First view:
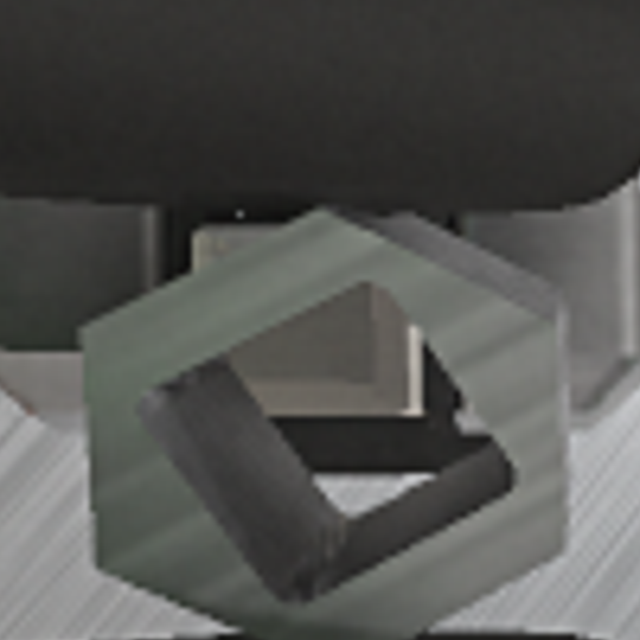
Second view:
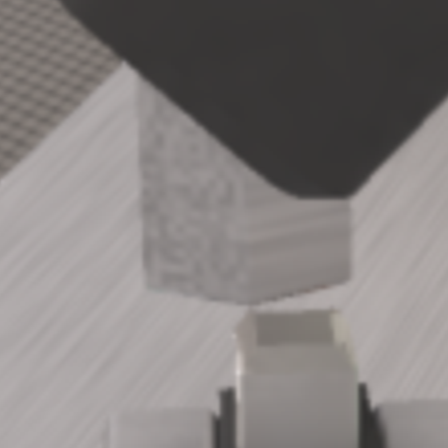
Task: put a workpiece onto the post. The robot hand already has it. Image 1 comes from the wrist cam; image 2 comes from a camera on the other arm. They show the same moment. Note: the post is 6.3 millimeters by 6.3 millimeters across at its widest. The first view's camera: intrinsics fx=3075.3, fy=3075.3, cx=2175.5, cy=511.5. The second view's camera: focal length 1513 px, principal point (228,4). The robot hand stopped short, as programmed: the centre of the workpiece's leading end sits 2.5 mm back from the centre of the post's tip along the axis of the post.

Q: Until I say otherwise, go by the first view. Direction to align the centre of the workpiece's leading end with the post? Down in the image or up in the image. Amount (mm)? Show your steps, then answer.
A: Leading end at (382,384), post at (301,320)
Gap along the axis ≈ 2.5 mm
Pushed straight on, it lands at (387,385)
Its miss has a component of 63.8 px down in the image
Scale that way ≈ 29.41 px/mm
Offset = 63.8 / 29.41 = 2.2 mm
Answer: Up, 2.2 mm

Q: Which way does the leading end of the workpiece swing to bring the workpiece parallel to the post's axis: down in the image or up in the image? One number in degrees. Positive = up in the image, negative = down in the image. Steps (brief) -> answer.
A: Leading end at (382,384)
20 mm back along its center line: (338,436)
If it were straight, that would be at (336,376)
The difference has a component of 59.4 px down in the image
At about 36.09 px/mm, that's 59.4 / 36.09 = 1.6 mm
Its rear end leans asin(1.6 / 20) = 5° that way, so its leading end points up in the image
Answer: -5

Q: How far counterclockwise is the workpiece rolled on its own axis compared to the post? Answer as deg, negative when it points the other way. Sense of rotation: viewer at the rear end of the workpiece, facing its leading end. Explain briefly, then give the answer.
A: Across its leading end, its midline runs from (278,241) to (482,523)
Matched to the post, that would run from (378,219) to (386,548)
So it's rolled about 31° counterclockwise
Answer: 31

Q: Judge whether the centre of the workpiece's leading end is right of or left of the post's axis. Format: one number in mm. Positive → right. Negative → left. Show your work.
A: Leading end at (382,384), post at (301,320)
Gap along the axis ≈ 2.5 mm
Pushed straight on, it lands at (387,385)
Its miss has a component of 84.1 px right
Scale that way ≈ 34.12 px/mm
Offset = 84.1 / 34.12 = 2.5 mm
Answer: 2.5

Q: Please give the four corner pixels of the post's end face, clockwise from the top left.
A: (209,241), (389,245), (392,398), (212,398)

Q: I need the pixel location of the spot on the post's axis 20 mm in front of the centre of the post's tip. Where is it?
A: (239,299)

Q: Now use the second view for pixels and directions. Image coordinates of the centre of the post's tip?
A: (294,327)

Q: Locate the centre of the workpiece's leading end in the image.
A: (246,268)

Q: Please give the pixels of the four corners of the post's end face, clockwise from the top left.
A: (244,308), (338,305), (346,347), (246,350)

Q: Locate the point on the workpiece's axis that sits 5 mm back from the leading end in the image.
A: (243,180)

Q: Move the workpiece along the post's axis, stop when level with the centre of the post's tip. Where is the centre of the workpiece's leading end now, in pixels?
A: (247,311)

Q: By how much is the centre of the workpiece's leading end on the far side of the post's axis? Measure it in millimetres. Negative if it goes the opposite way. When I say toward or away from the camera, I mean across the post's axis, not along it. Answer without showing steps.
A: 2.1
